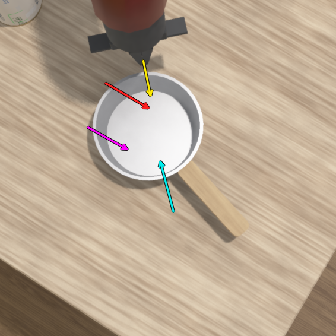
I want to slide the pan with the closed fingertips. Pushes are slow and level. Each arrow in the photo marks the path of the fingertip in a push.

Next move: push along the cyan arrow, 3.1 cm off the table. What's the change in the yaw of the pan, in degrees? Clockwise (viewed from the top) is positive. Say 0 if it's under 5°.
0
